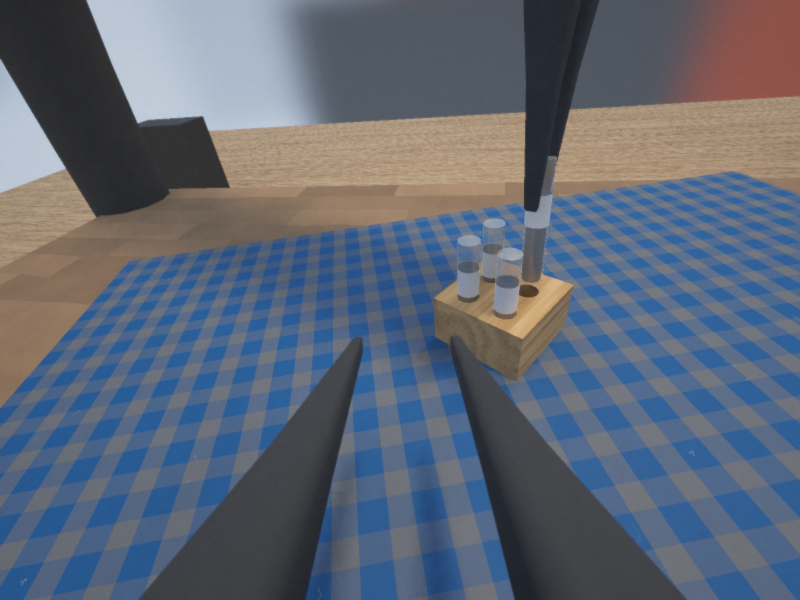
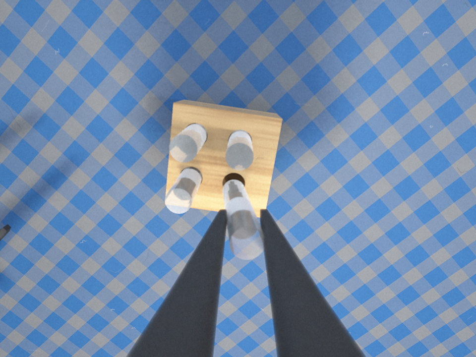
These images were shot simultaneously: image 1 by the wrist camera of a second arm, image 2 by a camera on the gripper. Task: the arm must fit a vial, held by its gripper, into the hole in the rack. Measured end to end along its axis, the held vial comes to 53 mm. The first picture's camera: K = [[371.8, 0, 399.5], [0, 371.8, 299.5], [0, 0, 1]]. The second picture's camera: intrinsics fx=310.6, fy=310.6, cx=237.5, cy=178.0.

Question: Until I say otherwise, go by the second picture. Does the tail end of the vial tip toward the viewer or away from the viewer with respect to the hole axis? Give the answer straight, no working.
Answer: toward
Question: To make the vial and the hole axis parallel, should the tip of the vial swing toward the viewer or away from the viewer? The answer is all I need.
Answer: toward
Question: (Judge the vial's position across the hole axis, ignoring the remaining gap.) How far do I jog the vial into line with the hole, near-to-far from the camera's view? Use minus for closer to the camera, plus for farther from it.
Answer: -0.9 mm
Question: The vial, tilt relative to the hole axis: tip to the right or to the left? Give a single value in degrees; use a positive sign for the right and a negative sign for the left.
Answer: -5
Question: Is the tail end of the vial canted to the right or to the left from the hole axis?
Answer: right
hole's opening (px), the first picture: (527,290)
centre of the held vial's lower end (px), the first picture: (530,280)
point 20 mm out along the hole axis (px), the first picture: (532,253)
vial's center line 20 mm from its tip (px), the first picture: (534,239)
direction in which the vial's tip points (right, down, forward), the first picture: [0.09, 0.86, 0.51]
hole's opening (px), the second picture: (233,183)
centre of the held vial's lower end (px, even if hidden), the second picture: (233,189)
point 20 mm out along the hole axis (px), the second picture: (232,199)
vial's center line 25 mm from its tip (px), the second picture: (238,208)
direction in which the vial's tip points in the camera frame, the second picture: [-0.09, -0.23, 0.97]
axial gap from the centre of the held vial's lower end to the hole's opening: 6.1 mm
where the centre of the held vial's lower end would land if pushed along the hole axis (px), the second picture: (233,185)
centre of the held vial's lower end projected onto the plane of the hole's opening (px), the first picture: (529,291)
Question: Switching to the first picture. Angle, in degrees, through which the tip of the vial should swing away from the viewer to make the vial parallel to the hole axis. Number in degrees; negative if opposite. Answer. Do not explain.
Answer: 6
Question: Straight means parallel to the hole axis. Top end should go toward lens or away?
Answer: toward
